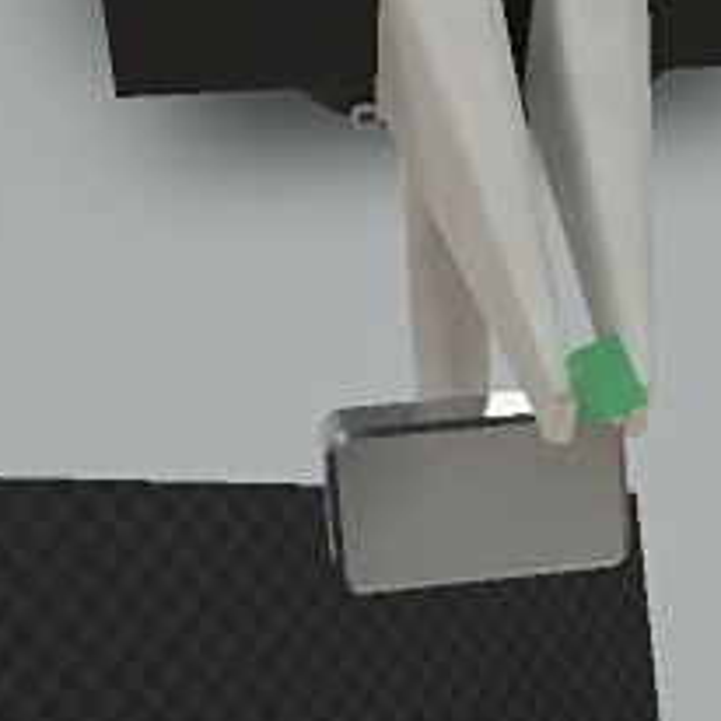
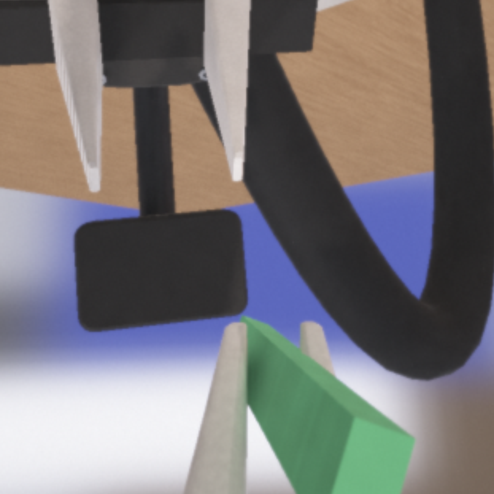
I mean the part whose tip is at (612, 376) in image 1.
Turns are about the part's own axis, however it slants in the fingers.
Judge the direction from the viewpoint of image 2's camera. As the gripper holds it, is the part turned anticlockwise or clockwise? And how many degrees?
20° clockwise
